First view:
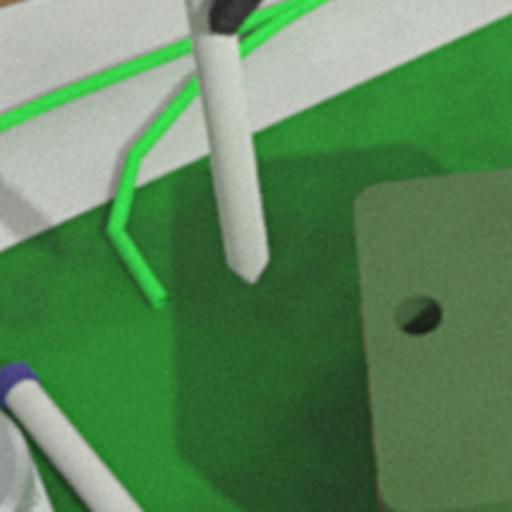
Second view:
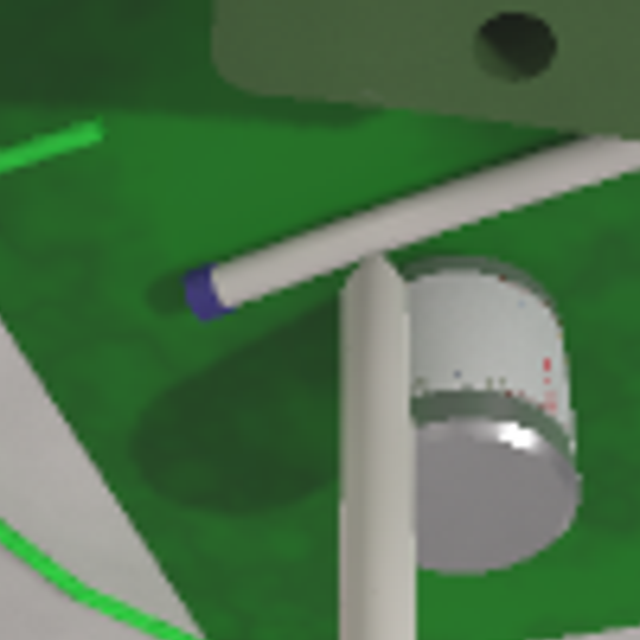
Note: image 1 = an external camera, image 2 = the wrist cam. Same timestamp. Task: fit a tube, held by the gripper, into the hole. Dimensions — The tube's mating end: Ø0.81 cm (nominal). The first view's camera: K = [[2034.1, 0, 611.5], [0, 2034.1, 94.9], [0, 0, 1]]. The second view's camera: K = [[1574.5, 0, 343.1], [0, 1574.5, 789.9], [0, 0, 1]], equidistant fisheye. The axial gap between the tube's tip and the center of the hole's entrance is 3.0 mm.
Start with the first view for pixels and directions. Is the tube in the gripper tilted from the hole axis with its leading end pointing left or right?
left

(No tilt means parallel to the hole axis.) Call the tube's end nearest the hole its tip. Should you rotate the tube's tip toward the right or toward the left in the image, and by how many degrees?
Toward the right, 2°

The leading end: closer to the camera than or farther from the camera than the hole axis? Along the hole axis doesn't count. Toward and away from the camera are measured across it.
farther

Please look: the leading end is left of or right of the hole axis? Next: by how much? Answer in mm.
32 mm left

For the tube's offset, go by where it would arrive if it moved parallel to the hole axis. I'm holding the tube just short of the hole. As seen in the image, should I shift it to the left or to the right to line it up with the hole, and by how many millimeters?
To the right, 32 mm
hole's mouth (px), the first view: [418, 315]
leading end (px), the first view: [251, 278]
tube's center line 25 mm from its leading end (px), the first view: [239, 204]
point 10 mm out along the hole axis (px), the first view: [415, 287]
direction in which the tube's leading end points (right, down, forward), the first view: [-0.04, 0.66, 0.75]
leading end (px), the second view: [375, 257]
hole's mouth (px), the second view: [514, 47]
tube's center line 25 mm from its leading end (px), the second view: [376, 383]
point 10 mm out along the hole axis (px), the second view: [519, 92]
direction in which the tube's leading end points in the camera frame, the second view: [0.01, -0.84, 0.55]
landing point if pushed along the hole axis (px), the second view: [375, 243]
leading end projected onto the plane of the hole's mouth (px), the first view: [252, 287]
